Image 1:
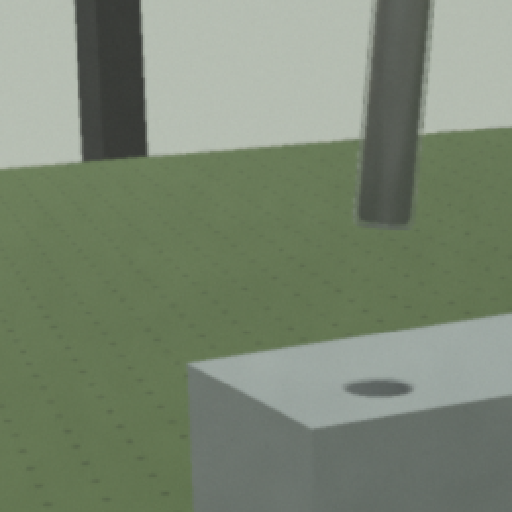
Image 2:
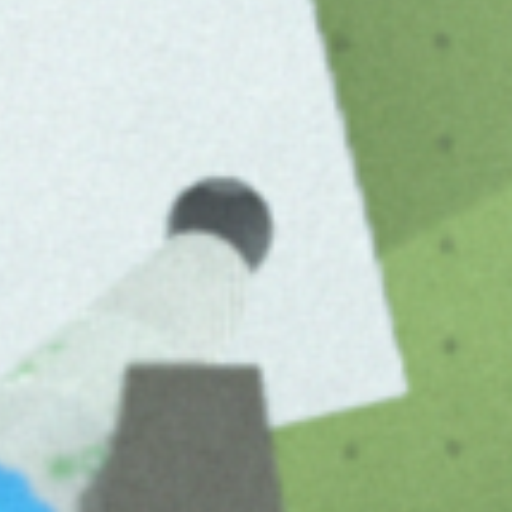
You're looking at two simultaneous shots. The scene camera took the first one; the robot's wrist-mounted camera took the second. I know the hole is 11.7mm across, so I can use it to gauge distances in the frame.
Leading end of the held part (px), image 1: [383, 226]
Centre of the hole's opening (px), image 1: [379, 387]
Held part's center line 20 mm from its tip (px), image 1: [393, 111]
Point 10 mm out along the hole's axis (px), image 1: [377, 331]
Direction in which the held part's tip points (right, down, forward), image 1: [-0.06, 0.99, 0.10]
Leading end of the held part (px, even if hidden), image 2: [196, 289]
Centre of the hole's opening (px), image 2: [220, 231]
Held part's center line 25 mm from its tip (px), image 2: [156, 335]
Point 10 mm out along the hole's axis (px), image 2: [217, 255]
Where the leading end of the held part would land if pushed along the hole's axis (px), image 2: [208, 215]
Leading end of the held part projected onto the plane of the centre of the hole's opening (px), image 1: [386, 384]
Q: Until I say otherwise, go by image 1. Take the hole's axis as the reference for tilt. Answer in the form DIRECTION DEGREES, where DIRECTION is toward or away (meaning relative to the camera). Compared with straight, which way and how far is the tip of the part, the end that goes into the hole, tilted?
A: toward 7
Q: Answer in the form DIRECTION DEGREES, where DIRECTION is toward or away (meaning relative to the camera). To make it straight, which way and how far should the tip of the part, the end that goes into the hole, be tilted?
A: away 7
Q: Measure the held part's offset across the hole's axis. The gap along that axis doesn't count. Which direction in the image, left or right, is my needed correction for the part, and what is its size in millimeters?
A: Left, 1.3 mm
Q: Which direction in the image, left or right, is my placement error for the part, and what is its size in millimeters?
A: Right, 1.3 mm
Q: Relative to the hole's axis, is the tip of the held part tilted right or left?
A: Left
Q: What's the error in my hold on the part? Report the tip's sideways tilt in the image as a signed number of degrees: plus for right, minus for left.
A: -6°
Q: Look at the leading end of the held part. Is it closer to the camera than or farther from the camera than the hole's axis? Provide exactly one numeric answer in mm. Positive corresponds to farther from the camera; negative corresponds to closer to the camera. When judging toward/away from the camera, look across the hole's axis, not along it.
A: 1.7
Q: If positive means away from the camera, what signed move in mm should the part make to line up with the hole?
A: -1.7 mm
